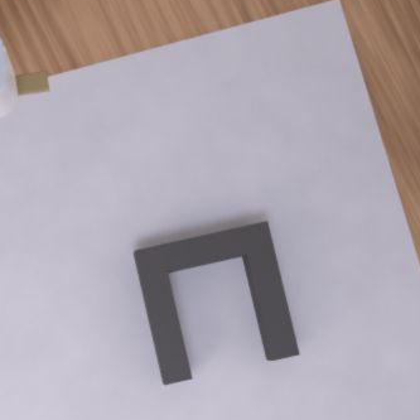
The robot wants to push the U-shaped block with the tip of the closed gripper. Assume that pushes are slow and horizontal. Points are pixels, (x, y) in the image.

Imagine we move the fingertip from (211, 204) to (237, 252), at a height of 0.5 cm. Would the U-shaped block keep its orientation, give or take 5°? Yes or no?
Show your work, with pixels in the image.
In the image, it goes mostly down.
The center of mass is at (211, 291).
The push's line passes right of the center of mass.
Pushing down, right of the center of mass, turns it clockwise.
Answer: No
